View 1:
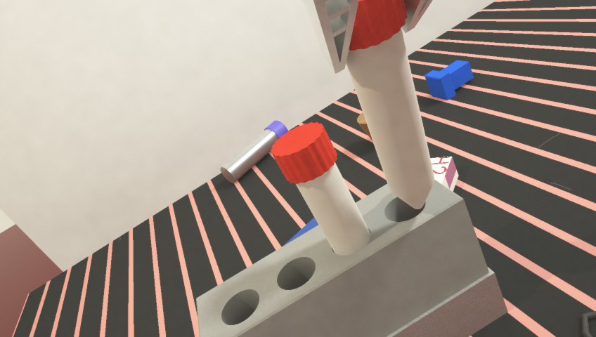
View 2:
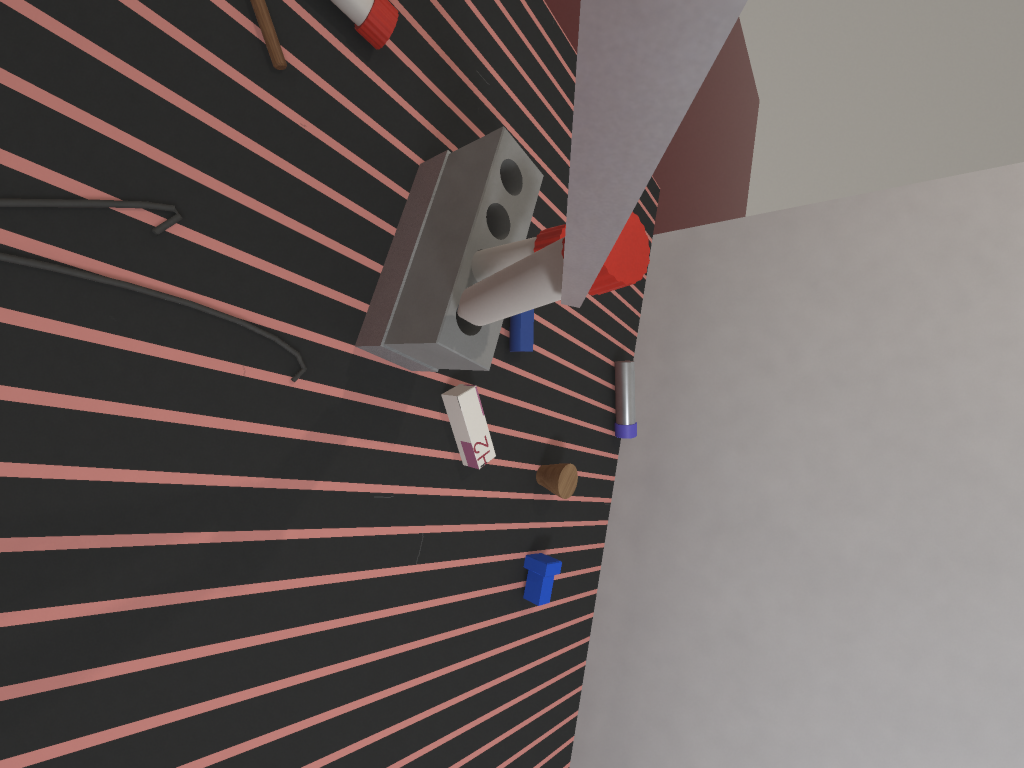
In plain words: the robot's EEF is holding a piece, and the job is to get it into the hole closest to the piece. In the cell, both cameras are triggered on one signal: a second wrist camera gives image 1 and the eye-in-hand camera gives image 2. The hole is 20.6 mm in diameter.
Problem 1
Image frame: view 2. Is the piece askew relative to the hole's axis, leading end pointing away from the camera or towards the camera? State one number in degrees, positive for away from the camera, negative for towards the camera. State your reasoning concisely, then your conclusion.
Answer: Leading end at (461, 312)
50 mm back along its center line: (515, 289)
If it were straight, that would be at (536, 305)
The difference has a component of 16.5 px towards the camera
At about 1.46 px/mm, that's 16.5 / 1.46 = 11.3 mm
Its tail end leans asin(11.3 / 50) = 13° that way, so its leading end points away from the camera
Final answer: 13
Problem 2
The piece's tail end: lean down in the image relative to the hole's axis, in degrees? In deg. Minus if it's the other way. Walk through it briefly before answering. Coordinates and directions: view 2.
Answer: Leading end at (461, 312)
50 mm back along its center line: (515, 289)
If it were straight, that would be at (536, 305)
The difference has a component of 16.9 px up in the image
At about 2.36 px/mm, that's 16.9 / 2.36 = 7.2 mm
Its tail end leans asin(7.2 / 50) = 8° that way, so its leading end points down in the image
Final answer: -8
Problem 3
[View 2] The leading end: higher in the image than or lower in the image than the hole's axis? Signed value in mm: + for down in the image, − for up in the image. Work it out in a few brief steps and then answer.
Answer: Leading end at (461, 312), hole at (470, 317)
Gap along the axis ≈ 5.6 mm
Pushed straight in, it lands at (454, 313)
Its miss has a component of 5.1 px up in the image
Scale that way ≈ 1.87 px/mm
Offset = 5.1 / 1.87 = 2.7 mm
Final answer: -2.7
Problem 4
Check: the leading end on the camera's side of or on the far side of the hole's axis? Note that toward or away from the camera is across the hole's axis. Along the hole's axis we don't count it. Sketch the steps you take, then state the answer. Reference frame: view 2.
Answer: View 2: leading end at (461, 312), hole at (470, 317)
View 1: leading end at (417, 204), hole at (404, 207)
Let g be the gap along the axis, d the offset away from view 2's camera, and s the offset downward in view 2
s ≈ -2.7 mm
In view 2 it looks -4.2 mm out along the axis: 0.68 g + 0.73 d + 0.01 s = -4.2
In view 1 it looks 5.9 mm across the axis (right is positive): -0.72 d + 0.7 s = 5.9
Solving: g = 5.5 mm, d = -10.8 mm
Final answer: camera's side
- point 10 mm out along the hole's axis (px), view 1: (397, 191)
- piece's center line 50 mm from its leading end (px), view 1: (395, 126)
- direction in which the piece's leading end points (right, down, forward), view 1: [0.36, 0.66, 0.67]
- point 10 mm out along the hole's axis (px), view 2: (482, 316)
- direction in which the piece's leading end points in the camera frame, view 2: [-0.56, 0.05, 0.83]
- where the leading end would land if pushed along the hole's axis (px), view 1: (421, 213)
